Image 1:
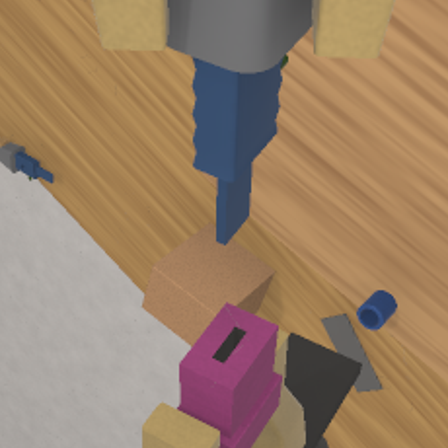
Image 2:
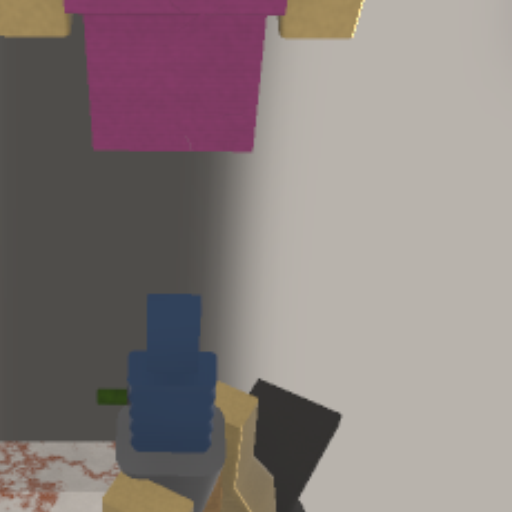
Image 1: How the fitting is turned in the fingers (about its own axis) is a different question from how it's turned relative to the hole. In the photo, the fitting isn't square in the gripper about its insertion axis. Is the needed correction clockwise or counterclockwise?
Counterclockwise
